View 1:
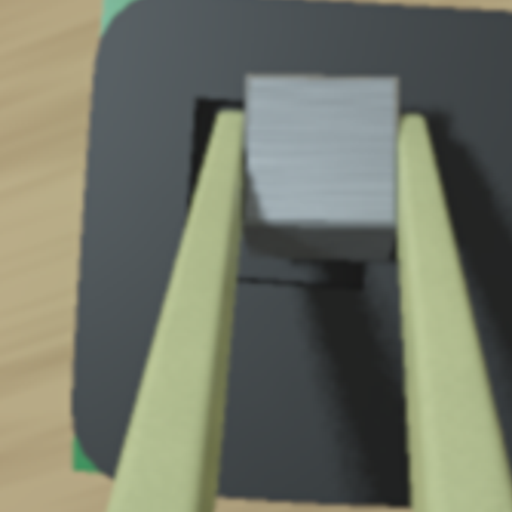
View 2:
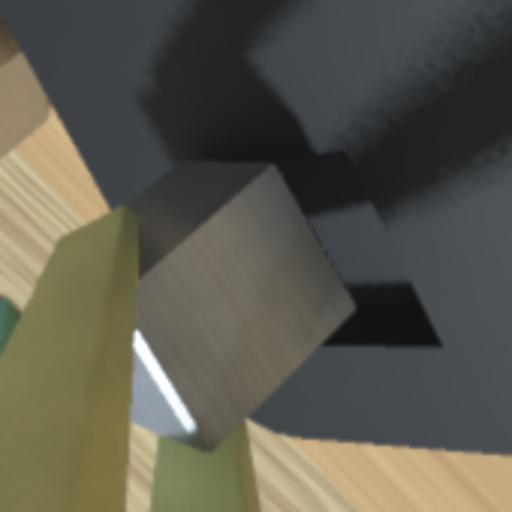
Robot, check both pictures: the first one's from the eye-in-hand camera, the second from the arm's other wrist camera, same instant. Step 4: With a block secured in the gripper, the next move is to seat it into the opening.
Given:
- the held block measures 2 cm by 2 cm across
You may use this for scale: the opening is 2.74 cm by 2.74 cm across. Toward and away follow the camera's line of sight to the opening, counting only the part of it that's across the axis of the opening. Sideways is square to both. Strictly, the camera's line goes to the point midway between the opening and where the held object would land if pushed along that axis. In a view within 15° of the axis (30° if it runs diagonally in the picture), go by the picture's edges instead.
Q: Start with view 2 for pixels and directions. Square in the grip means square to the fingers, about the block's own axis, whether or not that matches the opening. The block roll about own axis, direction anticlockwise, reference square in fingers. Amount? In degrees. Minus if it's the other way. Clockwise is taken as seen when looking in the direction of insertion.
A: 0
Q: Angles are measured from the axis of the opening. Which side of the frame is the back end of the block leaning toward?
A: Left
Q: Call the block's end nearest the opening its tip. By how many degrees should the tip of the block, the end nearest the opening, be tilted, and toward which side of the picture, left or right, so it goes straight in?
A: 6° to the left
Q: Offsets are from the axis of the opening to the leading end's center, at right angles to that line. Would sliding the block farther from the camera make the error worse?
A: No
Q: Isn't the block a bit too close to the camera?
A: Yes
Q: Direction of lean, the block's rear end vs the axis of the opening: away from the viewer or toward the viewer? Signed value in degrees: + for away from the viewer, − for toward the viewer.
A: 13
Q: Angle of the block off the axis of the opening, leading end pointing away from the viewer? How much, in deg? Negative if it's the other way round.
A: -13
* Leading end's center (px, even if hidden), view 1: (320, 193)
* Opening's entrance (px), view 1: (279, 194)
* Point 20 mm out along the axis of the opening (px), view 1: (276, 196)
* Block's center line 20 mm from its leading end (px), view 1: (320, 158)
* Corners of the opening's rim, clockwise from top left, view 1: (194, 96), (375, 108), (364, 290), (182, 277)
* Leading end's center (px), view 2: (268, 227)
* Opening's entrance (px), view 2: (304, 256)
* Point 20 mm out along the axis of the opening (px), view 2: (214, 366)
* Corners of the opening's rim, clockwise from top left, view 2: (176, 171), (345, 150), (444, 347), (269, 345)
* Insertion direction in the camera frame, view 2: [0.55, -0.47, 0.69]
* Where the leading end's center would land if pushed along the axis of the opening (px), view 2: (280, 214)
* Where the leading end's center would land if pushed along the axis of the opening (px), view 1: (319, 193)
